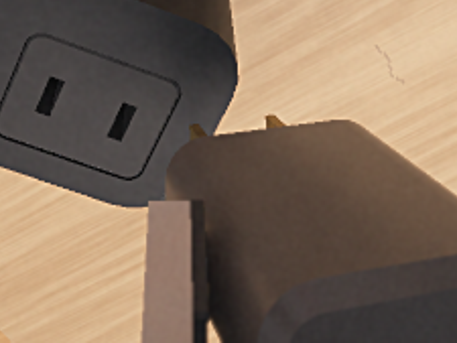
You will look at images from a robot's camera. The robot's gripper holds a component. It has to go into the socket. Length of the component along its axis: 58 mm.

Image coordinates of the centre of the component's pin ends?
x=232, y=138
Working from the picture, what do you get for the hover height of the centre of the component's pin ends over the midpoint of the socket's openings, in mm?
4.5 mm
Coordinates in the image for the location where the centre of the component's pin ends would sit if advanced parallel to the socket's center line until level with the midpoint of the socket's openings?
x=230, y=120
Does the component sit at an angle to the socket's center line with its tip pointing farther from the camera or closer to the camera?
Farther
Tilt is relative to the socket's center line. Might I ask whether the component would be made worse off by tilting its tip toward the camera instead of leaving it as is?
No
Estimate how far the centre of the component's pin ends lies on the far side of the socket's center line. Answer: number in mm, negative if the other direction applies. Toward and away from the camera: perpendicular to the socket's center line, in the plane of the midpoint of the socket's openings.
1.1
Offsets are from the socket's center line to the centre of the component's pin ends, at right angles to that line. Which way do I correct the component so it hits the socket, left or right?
left
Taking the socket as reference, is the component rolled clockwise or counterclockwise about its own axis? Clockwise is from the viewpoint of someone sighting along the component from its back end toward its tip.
Counterclockwise
